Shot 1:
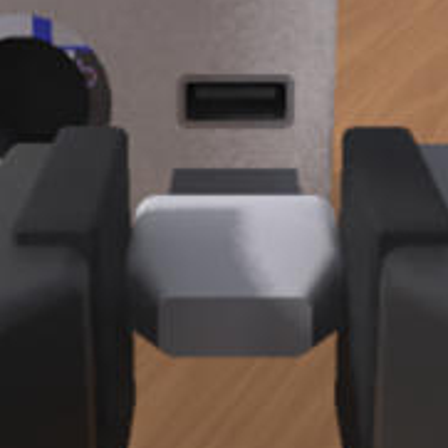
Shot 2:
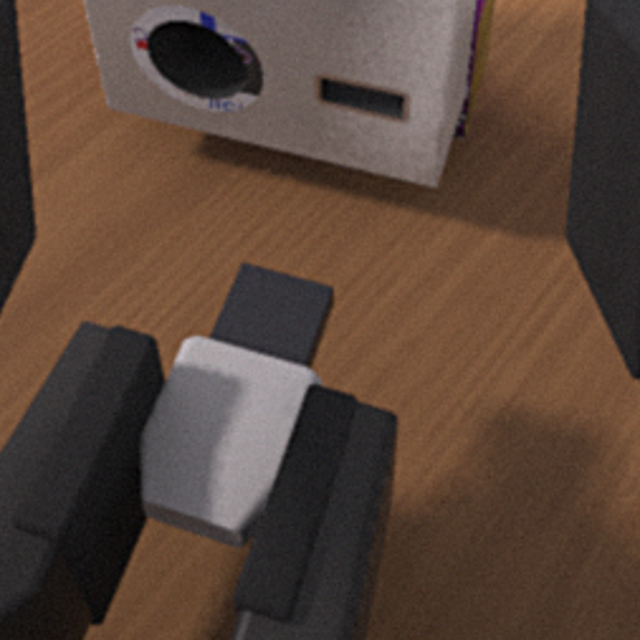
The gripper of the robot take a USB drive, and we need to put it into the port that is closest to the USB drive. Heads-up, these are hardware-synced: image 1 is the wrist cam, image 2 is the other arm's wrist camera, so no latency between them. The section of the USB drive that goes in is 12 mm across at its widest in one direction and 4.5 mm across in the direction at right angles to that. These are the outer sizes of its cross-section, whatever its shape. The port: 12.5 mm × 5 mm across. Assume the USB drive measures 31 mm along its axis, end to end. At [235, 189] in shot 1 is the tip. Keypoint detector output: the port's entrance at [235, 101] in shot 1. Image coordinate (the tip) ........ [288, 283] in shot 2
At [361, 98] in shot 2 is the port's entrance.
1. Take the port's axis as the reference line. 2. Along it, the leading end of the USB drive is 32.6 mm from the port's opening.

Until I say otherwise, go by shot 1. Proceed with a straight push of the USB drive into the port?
Yes. It's lined up and straight, so guide it straight in.
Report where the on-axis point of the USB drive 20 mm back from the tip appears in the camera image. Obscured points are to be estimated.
[235, 268]
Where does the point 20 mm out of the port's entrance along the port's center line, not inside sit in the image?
[235, 149]
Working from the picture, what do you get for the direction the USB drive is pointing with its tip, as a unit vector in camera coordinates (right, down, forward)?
[0.00, -0.32, 0.95]
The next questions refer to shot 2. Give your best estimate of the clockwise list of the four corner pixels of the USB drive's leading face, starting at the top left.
[241, 260], [334, 285], [334, 305], [244, 280]
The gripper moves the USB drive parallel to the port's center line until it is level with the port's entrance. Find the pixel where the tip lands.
[361, 98]
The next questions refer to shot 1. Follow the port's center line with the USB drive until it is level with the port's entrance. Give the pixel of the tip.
[235, 102]
